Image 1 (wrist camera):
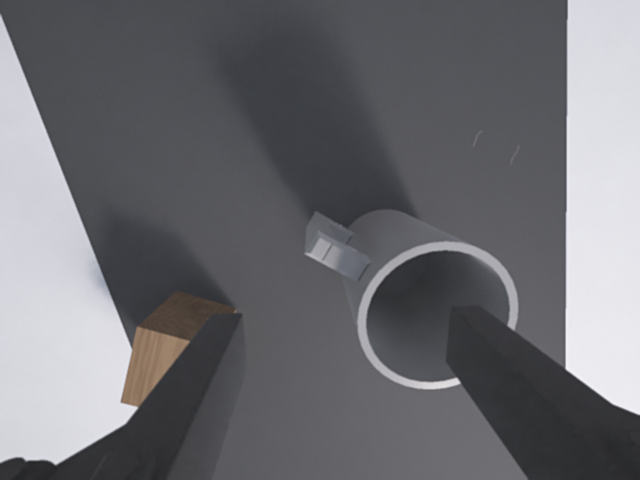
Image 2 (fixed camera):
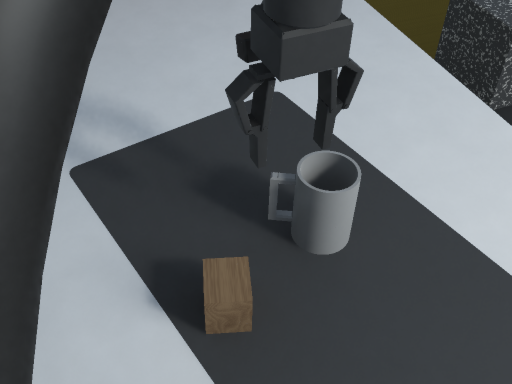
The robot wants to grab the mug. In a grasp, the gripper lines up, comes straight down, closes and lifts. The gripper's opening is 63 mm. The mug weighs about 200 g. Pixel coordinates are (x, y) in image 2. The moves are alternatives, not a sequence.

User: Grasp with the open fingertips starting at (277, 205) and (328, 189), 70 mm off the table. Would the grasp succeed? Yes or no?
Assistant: Yes

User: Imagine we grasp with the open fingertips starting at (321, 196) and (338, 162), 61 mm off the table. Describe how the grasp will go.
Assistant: It's held firmly, and lifts cleanly.

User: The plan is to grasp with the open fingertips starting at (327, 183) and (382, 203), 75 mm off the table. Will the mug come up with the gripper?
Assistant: Yes.

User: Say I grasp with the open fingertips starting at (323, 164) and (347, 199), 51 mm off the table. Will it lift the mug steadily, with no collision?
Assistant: No.

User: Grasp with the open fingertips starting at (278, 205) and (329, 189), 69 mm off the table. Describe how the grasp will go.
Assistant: It's held firmly, and lifts cleanly.
